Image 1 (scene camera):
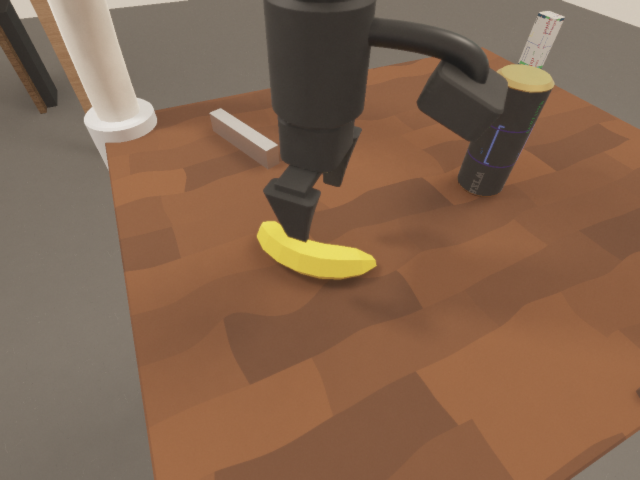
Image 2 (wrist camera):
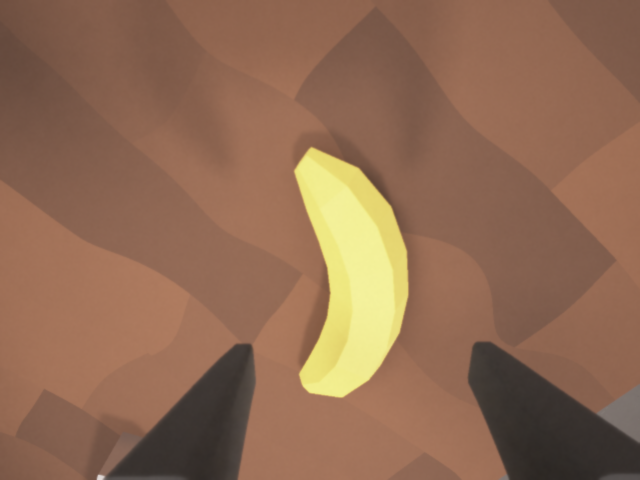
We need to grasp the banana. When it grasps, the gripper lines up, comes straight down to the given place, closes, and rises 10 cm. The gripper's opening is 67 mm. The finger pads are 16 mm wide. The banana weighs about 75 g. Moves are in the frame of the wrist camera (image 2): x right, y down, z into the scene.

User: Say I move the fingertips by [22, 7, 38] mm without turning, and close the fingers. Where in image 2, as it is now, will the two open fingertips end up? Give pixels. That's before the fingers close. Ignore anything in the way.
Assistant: [323, 352] and [487, 350]

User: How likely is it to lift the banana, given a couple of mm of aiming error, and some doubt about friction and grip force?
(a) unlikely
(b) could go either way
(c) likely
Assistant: a
